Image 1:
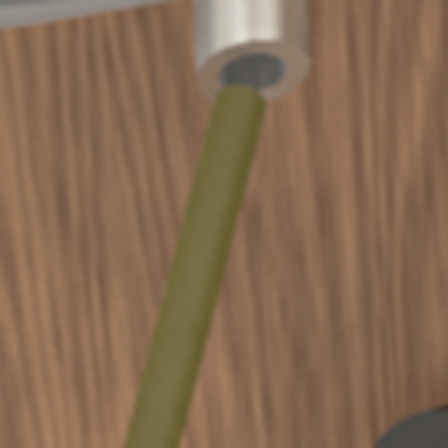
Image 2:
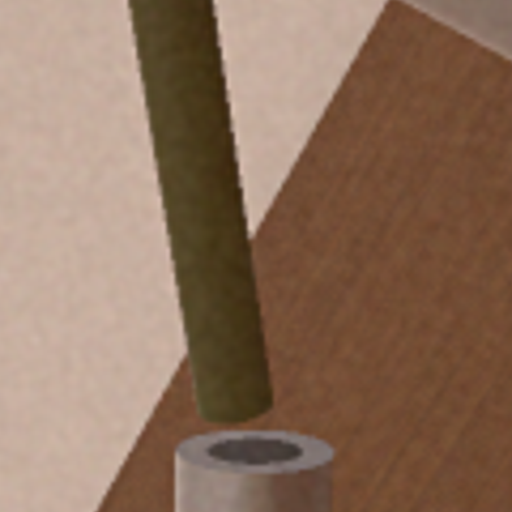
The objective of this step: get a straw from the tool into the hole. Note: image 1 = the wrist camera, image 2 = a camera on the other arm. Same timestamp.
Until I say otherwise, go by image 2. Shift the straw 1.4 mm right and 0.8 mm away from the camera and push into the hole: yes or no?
No. Tilt the straw's rear end 8° right and 13° away from the camera, pivoting on its tip. Then make that move, and push it straight in.
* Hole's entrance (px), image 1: [252, 73]
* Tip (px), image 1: [240, 102]
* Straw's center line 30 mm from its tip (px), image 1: [167, 384]
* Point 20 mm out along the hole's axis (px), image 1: [258, 264]
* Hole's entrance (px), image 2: [254, 451]
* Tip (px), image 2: [235, 405]
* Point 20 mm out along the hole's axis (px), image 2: [258, 165]
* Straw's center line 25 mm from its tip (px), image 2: [180, 60]
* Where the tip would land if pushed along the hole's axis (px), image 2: [235, 453]
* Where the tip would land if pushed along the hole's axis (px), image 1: [239, 69]
